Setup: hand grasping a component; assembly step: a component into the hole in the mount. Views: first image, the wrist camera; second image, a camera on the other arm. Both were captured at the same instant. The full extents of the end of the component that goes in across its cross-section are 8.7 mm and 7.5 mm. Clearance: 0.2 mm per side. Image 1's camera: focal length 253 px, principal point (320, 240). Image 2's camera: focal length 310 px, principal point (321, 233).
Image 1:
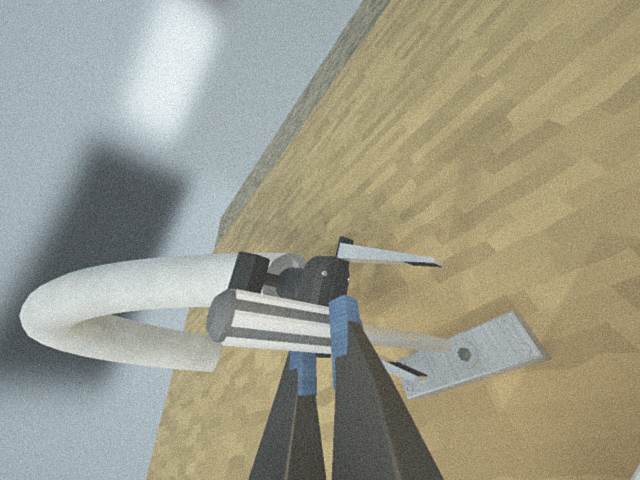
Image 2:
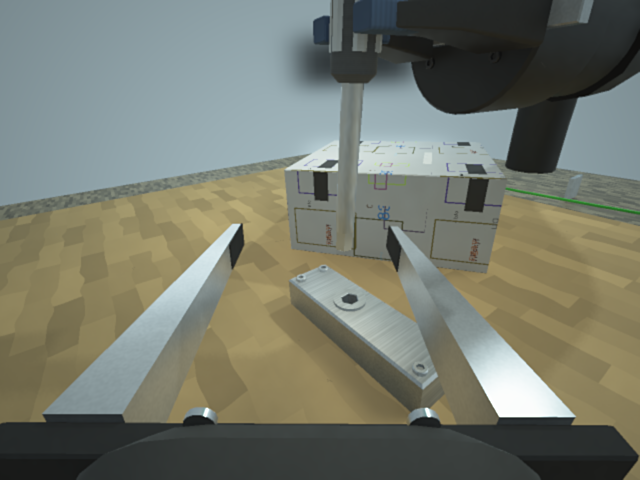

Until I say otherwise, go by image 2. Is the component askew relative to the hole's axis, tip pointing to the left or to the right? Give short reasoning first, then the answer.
Tip at (343, 247)
50 mm back along its center line: (349, 143)
If it were straight, that would be at (342, 142)
The difference has a component of 6.9 px to the right
At about 2.4 px/mm, that's 6.9 / 2.4 = 2.9 mm
Its back end leans asin(2.9 / 50) = 3° that way, so its tip points to the left
=> Left

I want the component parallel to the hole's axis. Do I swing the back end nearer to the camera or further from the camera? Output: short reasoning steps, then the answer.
If it were straight, the component would be seen about 62° from end-on
It's seen about 60° from end-on
Its back end leans 62 - 60 = 2° nearer to the camera, so its tip points further from the camera
=> Further

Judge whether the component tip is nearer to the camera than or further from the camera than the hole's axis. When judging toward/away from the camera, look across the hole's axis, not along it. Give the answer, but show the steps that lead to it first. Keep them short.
Image 2: tip at (343, 247), hole at (349, 298)
Image 1: tip at (445, 345), hole at (463, 354)
Let g be the gap along the axis, d the offset away from image 2's camera, and s the offset to the right in image 2
s ≈ -3.1 mm
In image 2 it looks 24.1 mm out along the axis: 0.8 g + 0.6 d + 0.01 s = 24.1
In image 1 it looks 9.6 mm out along the axis: 0.42 g - 0.89 d + 0.17 s = 9.6
Solving: g = 28.6 mm, d = 2.1 mm
=> Further

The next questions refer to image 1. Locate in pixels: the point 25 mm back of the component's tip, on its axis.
(419, 341)

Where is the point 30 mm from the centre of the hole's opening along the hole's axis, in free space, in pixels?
(439, 348)

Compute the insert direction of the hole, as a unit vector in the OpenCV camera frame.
[0.78, 0.34, 0.52]

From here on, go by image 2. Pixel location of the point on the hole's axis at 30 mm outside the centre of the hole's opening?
(349, 247)

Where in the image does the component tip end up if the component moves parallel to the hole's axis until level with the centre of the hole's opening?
(343, 295)

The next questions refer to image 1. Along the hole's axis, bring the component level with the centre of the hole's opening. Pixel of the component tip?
(468, 350)

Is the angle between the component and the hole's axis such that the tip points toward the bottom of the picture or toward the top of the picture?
Up
